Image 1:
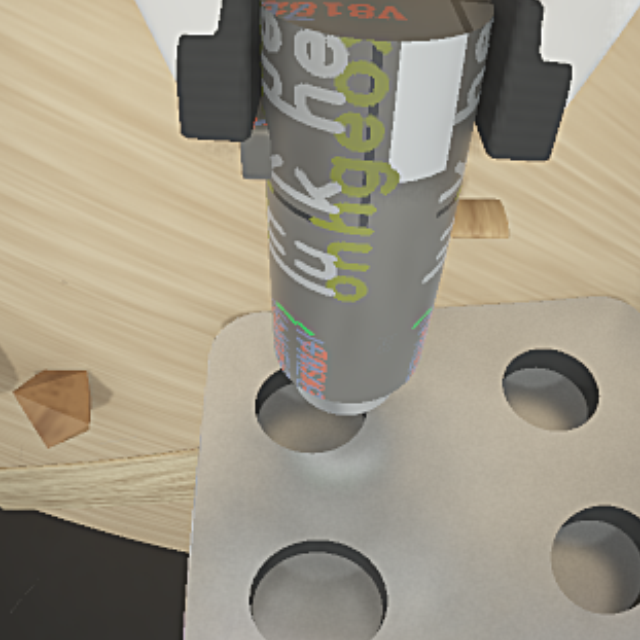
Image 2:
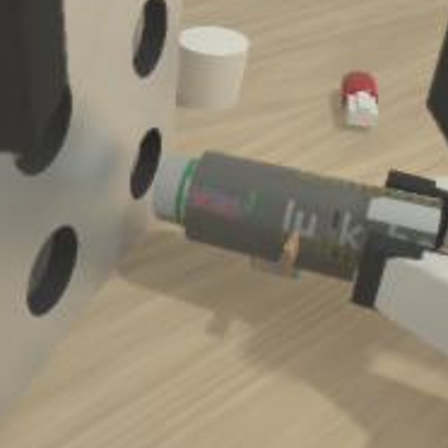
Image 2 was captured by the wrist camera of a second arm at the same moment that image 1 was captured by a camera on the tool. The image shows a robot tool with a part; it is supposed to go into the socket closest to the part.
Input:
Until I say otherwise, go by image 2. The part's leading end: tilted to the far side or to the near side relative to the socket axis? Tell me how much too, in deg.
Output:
far side, 1°

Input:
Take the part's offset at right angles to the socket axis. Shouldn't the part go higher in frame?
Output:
Yes

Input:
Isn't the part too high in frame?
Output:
No

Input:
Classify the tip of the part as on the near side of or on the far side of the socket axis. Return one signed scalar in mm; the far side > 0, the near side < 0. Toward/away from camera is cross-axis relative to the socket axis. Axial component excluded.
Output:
-4.3

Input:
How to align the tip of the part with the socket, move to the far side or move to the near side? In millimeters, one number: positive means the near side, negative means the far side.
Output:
-4.3

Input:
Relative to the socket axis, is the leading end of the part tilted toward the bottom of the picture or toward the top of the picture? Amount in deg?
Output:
down, 3°

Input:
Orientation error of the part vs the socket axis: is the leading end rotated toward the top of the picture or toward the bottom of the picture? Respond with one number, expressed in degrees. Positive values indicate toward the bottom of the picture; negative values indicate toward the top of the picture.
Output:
3
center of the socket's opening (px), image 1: (311, 405)
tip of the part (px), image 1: (345, 373)
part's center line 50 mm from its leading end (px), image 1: (364, 163)
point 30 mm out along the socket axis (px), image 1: (314, 306)
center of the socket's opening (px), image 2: (146, 163)
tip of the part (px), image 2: (165, 186)
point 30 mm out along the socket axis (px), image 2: (240, 190)
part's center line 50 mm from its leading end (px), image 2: (337, 227)
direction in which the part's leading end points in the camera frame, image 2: [-0.93, -0.21, 0.29]
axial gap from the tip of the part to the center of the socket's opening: 9.2 mm
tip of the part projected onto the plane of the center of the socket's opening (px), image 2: (136, 178)
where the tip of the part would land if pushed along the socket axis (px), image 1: (342, 398)
